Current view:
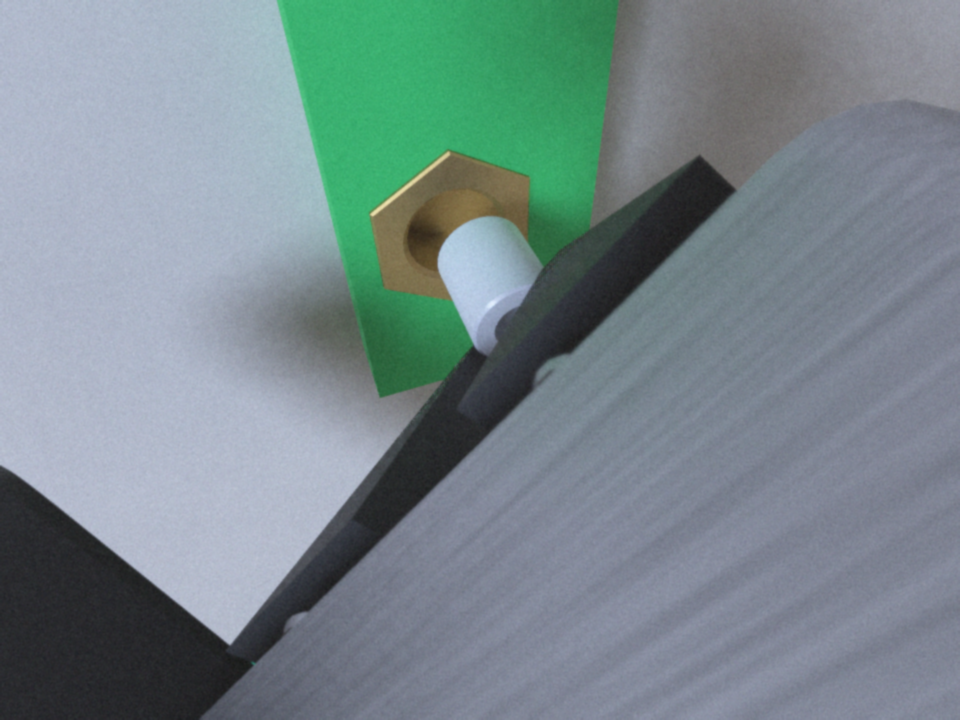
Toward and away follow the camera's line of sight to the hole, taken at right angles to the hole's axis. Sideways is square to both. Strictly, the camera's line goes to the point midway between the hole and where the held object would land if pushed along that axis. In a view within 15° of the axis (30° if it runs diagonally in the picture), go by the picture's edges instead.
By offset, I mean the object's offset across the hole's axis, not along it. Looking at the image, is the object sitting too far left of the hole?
No
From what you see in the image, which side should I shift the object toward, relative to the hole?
The left
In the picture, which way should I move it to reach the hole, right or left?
left
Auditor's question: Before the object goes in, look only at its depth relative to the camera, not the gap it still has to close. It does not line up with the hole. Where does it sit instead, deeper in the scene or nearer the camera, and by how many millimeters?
Nearer the camera, 3 mm
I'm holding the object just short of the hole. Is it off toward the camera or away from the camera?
It's off toward the camera.
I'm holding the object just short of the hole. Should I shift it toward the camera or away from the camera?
I should shift it away from the camera.
